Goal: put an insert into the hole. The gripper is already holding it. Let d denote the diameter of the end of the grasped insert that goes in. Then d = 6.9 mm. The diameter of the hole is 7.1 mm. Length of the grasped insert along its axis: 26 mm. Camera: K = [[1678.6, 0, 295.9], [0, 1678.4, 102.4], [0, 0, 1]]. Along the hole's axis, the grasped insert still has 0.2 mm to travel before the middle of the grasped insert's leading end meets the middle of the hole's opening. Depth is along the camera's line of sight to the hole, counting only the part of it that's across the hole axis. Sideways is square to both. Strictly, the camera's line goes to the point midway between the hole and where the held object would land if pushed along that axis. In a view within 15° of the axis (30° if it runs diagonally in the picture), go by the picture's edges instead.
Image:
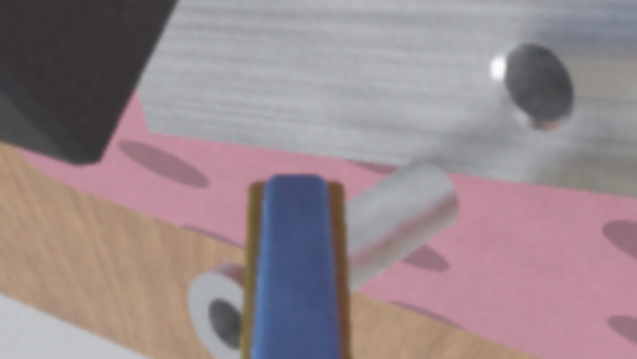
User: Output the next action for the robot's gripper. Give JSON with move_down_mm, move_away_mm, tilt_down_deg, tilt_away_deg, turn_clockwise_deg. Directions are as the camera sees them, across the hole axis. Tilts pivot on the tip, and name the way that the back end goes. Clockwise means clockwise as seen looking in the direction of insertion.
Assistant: {"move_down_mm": -3.0, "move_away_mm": -18.2, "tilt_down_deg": 0, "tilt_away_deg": 0, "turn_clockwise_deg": 0}

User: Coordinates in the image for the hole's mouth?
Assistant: [533, 85]

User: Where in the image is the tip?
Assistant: [428, 194]

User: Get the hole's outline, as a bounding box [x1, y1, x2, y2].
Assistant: [498, 45, 569, 124]

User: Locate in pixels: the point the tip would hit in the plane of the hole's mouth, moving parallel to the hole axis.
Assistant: [430, 194]
